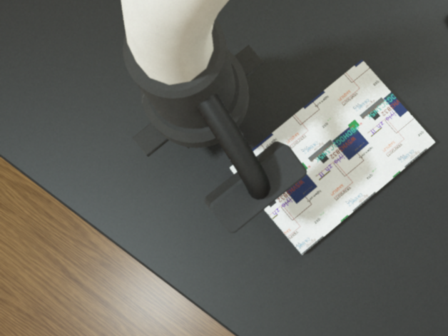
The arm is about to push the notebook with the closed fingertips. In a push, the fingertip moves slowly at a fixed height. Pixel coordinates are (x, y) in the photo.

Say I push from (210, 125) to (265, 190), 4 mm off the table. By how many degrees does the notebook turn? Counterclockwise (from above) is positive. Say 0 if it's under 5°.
21
